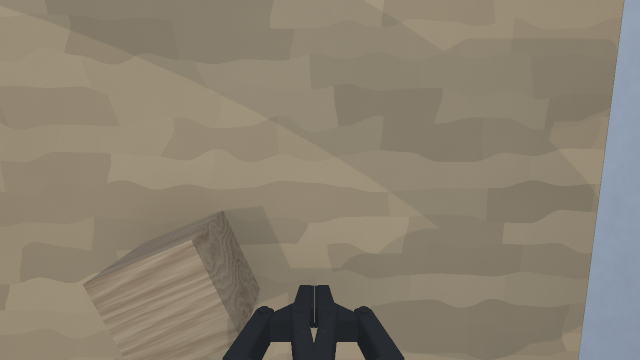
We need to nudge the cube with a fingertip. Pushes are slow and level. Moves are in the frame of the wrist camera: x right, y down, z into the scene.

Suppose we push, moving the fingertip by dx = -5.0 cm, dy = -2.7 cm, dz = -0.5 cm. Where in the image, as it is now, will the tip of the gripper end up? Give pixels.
(211, 242)

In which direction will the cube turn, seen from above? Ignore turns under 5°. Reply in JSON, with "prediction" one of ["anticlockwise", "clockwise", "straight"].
{"prediction": "anticlockwise"}

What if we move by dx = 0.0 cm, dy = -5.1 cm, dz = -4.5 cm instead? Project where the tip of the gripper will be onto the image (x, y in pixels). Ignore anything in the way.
(312, 199)

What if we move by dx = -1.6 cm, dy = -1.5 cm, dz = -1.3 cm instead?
(279, 271)
